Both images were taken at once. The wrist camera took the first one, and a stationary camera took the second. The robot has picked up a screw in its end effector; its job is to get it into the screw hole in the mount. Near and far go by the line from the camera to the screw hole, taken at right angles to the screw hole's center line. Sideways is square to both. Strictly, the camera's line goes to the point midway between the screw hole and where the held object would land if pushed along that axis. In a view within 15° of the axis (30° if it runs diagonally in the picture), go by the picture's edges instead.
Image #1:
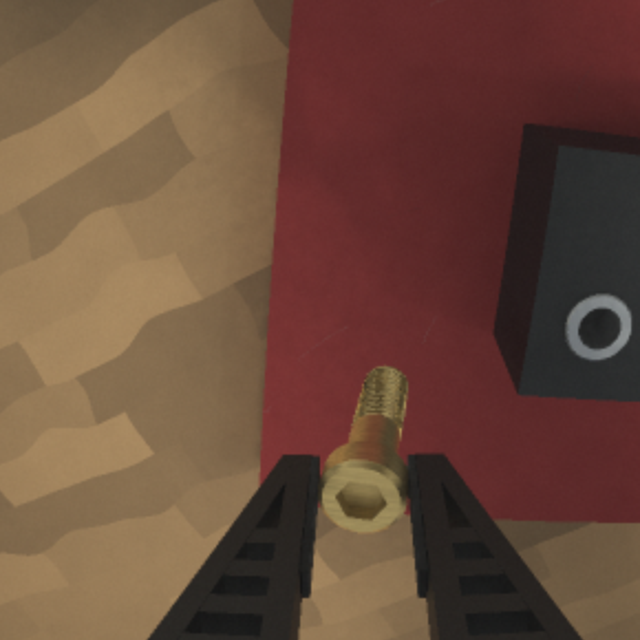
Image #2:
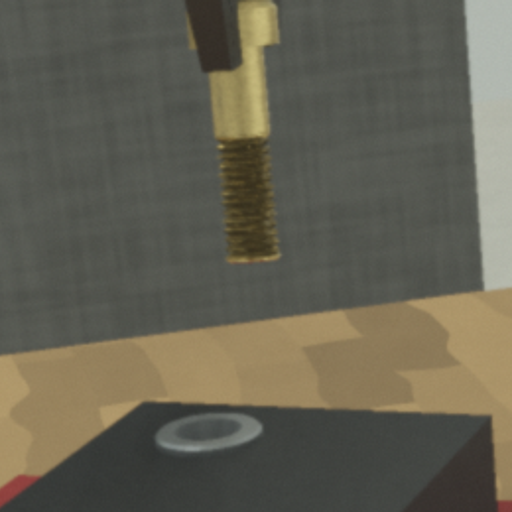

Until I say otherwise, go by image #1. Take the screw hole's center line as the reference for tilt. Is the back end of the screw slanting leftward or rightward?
It slants leftward.
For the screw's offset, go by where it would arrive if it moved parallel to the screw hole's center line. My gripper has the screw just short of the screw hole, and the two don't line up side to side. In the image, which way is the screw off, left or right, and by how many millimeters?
Left, 40.0 mm
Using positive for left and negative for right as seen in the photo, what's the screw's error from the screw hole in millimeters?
+40.0 mm
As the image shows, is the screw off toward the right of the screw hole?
No
